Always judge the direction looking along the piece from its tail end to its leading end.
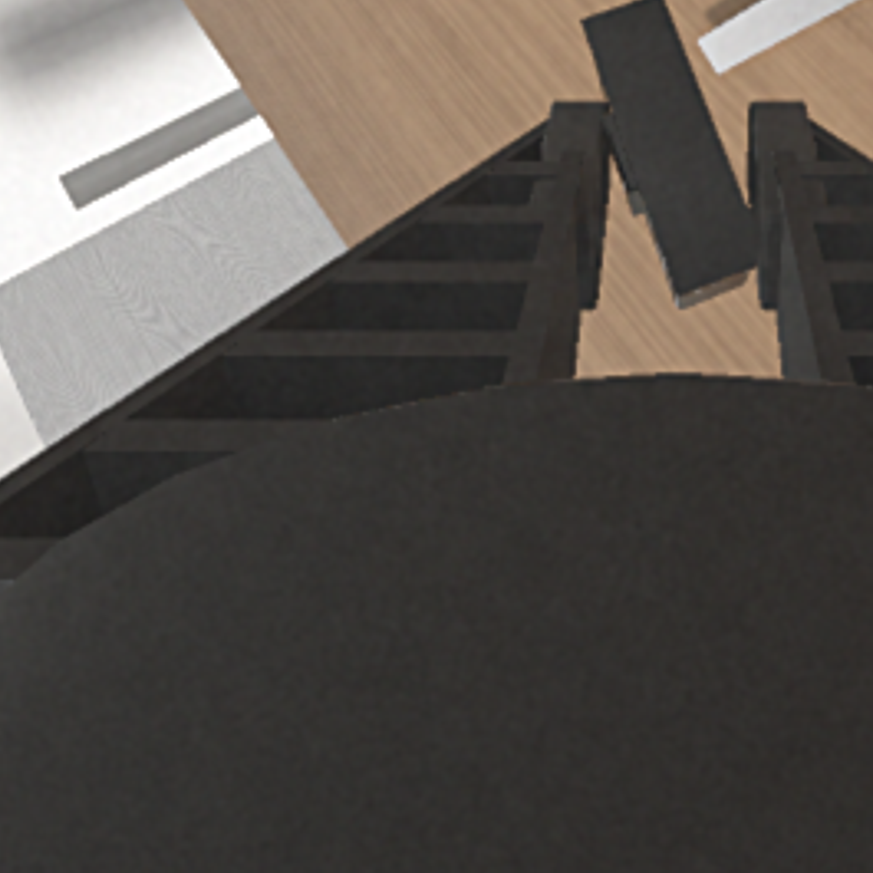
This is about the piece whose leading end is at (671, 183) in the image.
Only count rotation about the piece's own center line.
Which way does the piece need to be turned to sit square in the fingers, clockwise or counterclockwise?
Clockwise
